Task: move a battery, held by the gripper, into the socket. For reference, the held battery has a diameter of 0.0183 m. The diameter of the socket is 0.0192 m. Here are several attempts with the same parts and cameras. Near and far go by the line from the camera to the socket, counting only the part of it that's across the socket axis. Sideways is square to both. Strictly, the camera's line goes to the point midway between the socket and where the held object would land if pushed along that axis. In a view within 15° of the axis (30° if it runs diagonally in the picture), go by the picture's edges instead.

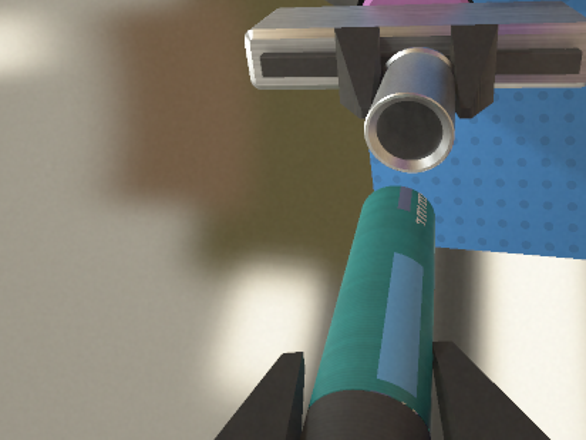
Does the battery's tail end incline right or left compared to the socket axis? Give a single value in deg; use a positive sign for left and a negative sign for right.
-1.8
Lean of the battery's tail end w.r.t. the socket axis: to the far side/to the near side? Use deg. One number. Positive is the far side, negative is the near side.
-1.7

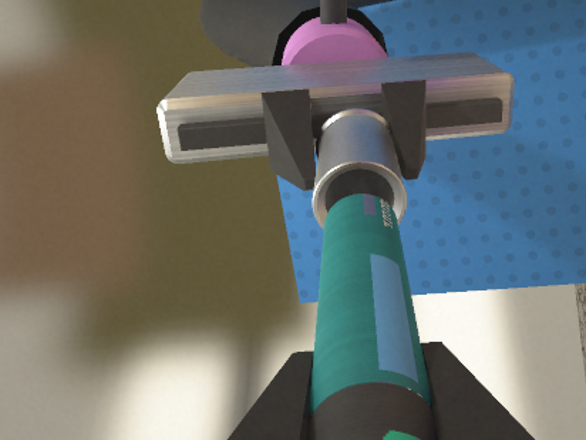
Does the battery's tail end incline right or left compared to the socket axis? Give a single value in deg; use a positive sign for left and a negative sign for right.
0.0
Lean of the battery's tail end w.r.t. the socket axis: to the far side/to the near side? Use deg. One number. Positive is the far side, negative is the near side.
0.0

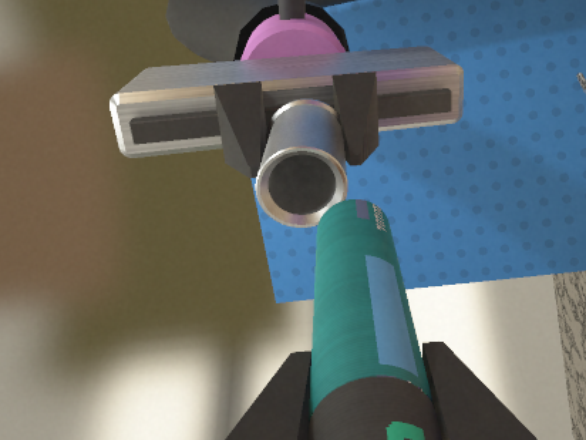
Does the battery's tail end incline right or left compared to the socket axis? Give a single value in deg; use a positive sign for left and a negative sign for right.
0.4
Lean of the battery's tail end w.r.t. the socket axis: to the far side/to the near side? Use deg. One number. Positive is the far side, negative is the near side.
-2.3

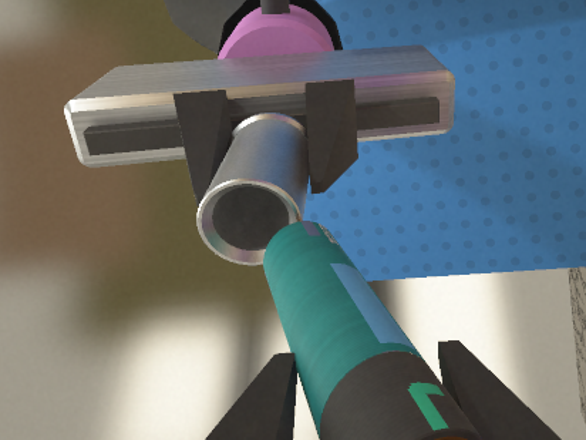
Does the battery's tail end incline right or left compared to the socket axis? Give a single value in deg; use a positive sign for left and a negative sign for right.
-15.0
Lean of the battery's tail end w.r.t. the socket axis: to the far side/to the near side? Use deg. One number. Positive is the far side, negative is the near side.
-17.4

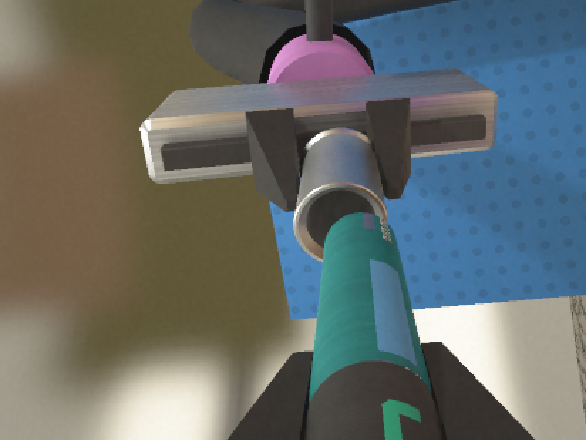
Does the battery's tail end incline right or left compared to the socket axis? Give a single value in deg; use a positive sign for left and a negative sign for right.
0.7
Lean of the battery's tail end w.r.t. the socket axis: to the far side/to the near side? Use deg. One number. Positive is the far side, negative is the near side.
-7.5

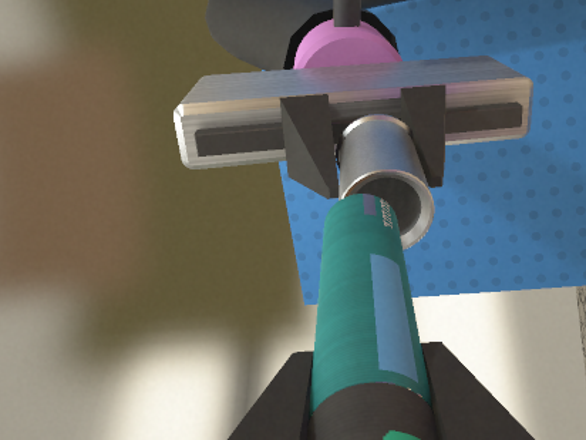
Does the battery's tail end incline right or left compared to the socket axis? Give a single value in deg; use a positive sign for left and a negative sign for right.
0.0
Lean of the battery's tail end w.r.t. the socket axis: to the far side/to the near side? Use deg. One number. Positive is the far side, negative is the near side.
0.0

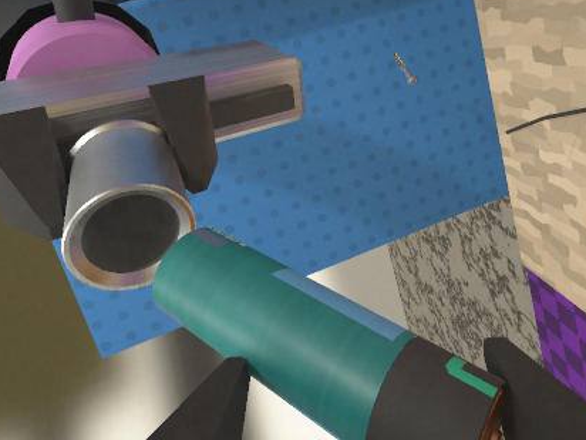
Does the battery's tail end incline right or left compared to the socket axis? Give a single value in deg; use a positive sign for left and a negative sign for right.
-27.1
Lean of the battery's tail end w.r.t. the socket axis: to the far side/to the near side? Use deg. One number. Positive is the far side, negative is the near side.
1.5

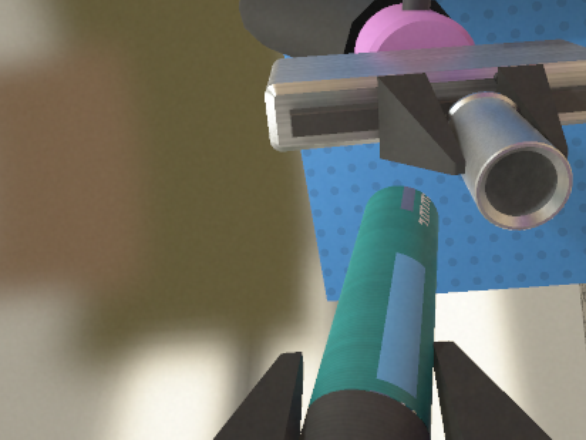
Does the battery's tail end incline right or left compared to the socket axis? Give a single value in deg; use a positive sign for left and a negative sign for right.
12.9
